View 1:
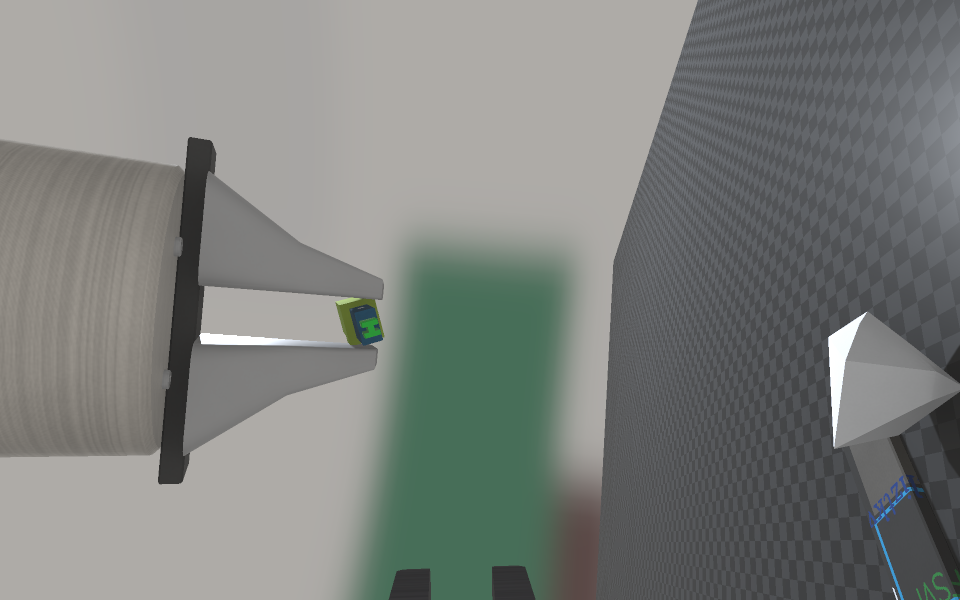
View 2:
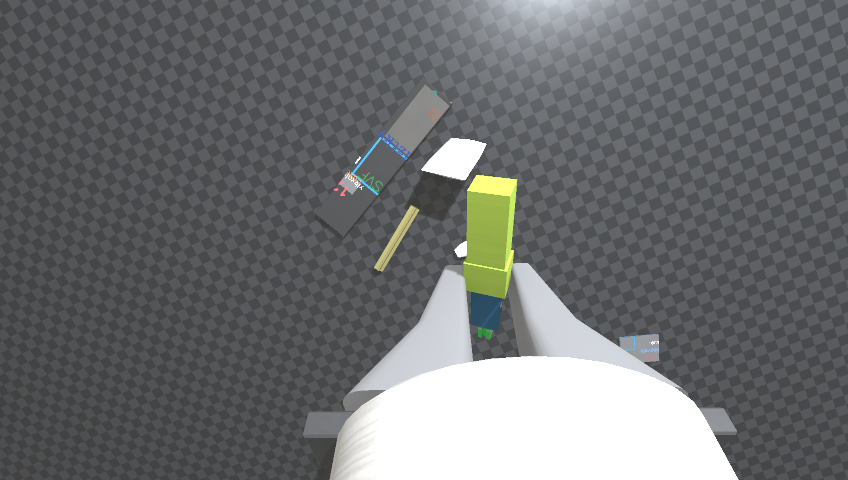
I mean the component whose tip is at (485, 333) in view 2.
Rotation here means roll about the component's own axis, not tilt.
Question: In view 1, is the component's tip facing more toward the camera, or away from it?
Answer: toward
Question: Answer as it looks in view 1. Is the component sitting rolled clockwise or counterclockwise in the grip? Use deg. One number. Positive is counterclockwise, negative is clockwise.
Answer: 20
